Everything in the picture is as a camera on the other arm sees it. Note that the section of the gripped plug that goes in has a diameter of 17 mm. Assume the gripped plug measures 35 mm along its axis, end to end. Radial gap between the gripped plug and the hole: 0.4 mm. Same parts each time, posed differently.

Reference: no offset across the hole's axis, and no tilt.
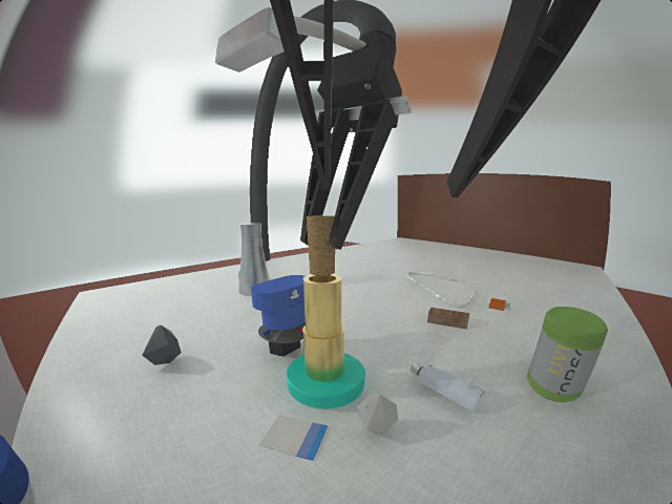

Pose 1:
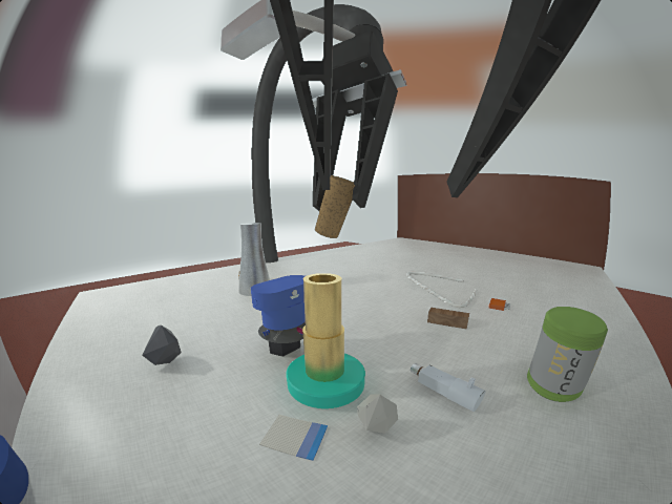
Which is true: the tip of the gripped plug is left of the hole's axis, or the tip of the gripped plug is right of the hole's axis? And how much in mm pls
Right, 3.1 mm
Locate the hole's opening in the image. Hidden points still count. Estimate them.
[322, 278]
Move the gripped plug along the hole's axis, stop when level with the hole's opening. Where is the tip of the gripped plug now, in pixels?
[327, 276]
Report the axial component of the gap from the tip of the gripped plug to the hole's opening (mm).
28.7 mm

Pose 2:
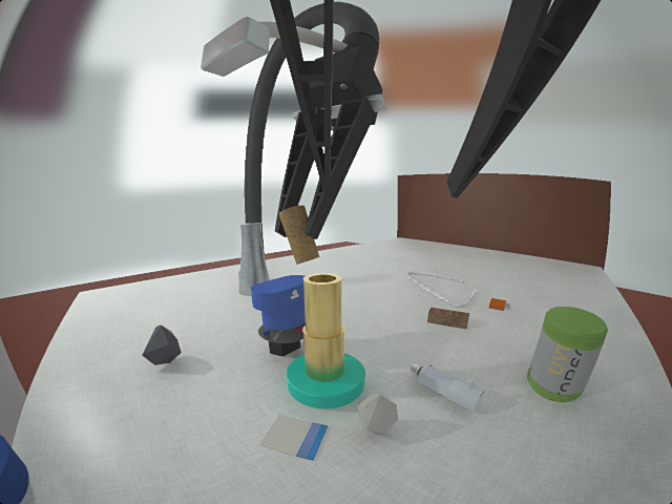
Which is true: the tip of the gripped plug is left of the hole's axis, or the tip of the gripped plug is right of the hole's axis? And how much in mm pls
Left, 8.9 mm
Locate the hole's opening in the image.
[322, 278]
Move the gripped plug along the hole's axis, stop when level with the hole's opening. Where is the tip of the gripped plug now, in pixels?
[308, 275]
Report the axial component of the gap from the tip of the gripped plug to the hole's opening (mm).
10.2 mm

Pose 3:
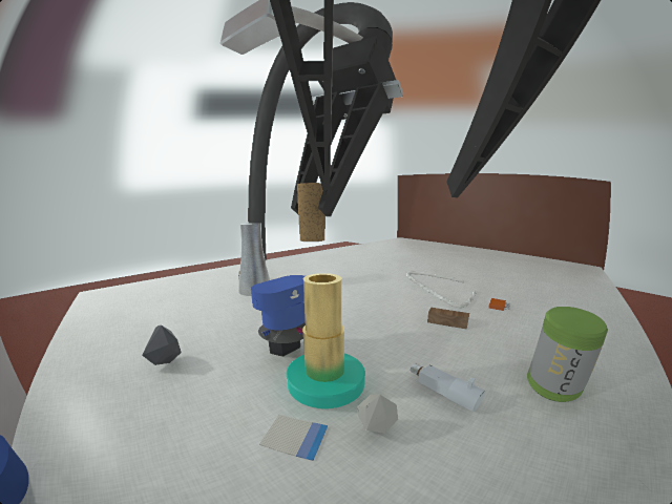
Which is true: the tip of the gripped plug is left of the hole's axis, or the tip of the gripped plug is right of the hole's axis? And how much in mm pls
Left, 5.8 mm
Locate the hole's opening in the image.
[322, 278]
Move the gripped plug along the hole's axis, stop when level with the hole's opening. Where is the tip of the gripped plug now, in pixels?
[313, 277]
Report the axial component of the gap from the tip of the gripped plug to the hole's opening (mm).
24.3 mm

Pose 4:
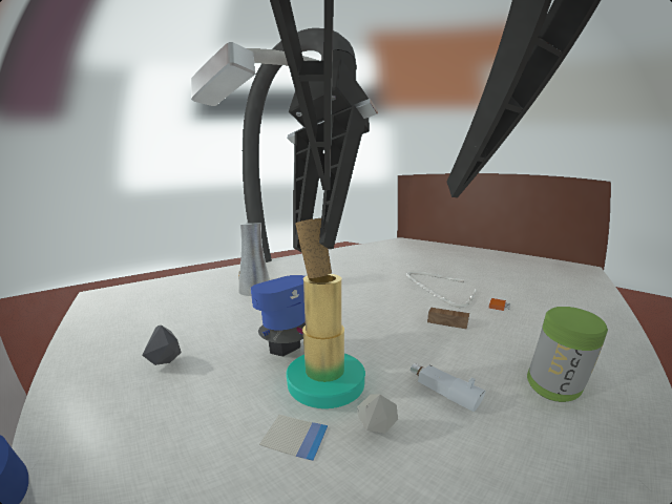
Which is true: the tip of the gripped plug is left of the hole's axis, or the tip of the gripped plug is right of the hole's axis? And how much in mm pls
Left, 1.5 mm
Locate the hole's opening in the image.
[322, 278]
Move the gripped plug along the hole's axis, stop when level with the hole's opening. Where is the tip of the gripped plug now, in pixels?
[319, 278]
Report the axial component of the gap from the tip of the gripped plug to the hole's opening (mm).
1.9 mm

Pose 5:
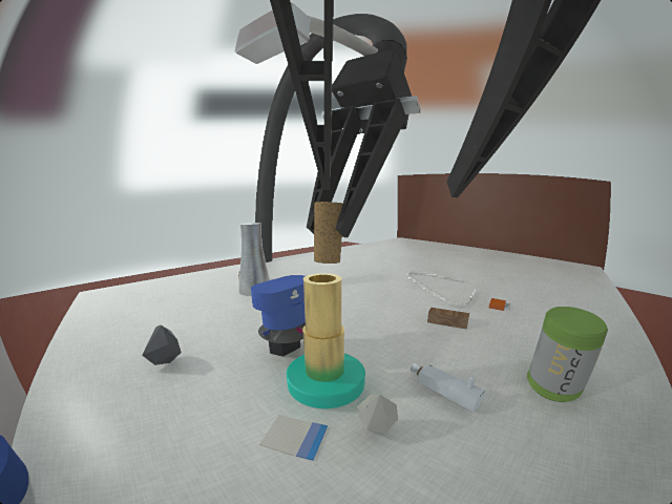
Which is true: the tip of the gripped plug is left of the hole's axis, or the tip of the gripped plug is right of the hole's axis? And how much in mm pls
Right, 3.2 mm
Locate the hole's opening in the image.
[322, 278]
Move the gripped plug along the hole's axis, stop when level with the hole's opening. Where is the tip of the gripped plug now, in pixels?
[327, 280]
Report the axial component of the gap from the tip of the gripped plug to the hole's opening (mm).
12.2 mm

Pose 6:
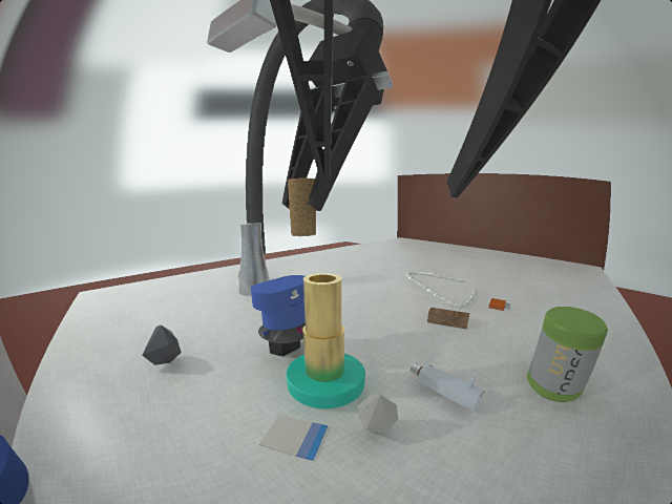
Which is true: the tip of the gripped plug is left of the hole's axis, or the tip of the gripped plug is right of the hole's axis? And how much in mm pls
Left, 11.3 mm
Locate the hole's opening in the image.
[322, 278]
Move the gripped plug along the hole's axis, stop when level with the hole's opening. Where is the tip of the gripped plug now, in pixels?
[304, 276]
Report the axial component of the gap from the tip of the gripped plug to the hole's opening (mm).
27.5 mm

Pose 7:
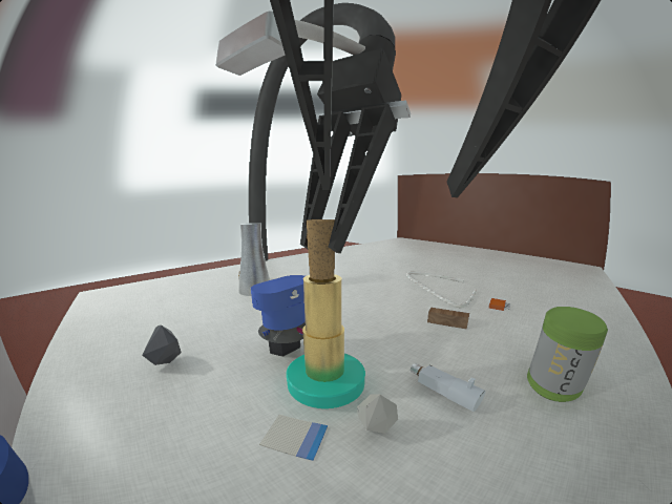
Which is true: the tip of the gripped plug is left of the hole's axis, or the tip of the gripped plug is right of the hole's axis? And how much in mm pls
Left, 0.2 mm
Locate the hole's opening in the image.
[322, 278]
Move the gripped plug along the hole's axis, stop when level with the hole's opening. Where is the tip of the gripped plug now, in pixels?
[322, 278]
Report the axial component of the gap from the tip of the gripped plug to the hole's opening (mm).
1.6 mm
